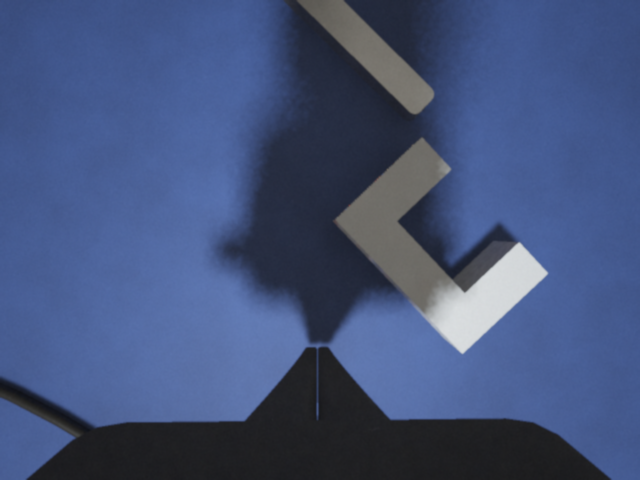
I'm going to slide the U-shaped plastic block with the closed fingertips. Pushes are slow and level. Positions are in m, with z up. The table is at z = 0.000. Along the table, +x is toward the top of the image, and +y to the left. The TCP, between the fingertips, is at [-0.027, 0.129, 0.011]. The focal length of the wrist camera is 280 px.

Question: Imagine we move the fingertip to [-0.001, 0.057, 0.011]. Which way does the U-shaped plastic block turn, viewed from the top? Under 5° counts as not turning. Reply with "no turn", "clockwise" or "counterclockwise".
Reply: counterclockwise
